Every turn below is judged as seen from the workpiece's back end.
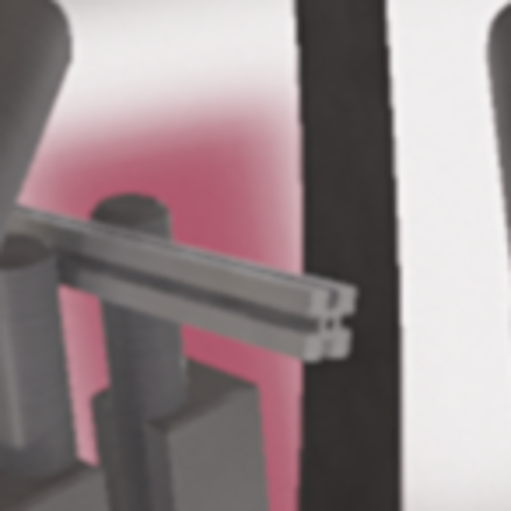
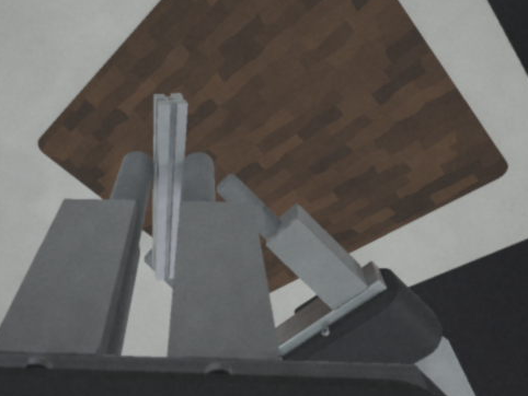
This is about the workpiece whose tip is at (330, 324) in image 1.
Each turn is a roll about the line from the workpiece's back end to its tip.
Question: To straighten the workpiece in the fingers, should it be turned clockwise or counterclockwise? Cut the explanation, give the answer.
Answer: Clockwise
